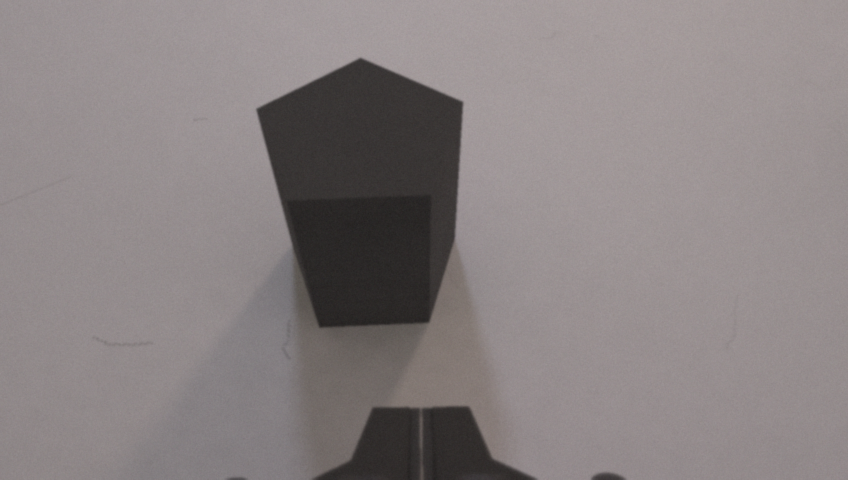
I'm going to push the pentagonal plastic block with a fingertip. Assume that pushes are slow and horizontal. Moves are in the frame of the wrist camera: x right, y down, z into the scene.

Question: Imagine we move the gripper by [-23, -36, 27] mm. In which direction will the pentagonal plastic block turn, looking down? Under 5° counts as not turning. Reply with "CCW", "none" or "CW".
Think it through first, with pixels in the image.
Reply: The push goes from [421, 450] to [301, 220].
In the image, it goes mostly up.
The center of mass is at [367, 204]. Projected to the push's height, it's at [364, 171].
The push's line passes left of the center of mass.
Pushing up, left of the center of mass, turns it clockwise.
Answer: CW

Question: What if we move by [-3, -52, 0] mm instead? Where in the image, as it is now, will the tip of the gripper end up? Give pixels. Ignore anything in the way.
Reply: [402, 108]

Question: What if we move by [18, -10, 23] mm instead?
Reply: [520, 360]

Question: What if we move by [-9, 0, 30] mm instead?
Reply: [378, 403]
